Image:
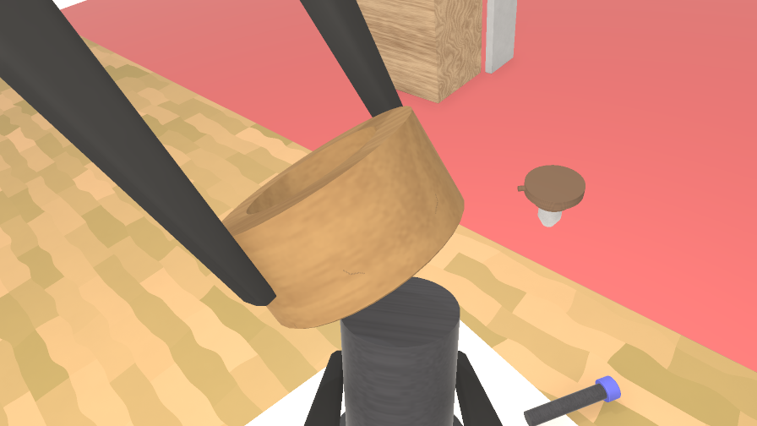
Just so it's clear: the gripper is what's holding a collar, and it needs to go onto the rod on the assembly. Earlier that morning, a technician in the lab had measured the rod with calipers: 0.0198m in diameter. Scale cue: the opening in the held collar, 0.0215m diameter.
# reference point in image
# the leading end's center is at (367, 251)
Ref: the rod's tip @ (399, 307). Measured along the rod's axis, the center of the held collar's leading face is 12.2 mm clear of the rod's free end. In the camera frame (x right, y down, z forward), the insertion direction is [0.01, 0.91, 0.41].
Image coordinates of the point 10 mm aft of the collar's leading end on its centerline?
(330, 197)
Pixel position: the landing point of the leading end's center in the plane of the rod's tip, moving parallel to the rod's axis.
(369, 319)
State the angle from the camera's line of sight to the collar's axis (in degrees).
70°
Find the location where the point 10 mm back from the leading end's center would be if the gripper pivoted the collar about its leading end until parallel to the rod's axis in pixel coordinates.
(365, 189)
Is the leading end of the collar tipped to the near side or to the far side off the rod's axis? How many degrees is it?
Near side, 4°
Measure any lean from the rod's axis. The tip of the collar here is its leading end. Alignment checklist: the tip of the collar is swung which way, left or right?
right
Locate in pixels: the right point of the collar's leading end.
(463, 198)
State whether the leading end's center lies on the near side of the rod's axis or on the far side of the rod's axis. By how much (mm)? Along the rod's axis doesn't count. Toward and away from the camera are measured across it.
Near side, 3.1 mm
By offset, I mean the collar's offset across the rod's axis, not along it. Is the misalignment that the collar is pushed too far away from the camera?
No
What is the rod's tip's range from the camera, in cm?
8.0 cm
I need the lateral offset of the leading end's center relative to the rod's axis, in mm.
5.8 mm
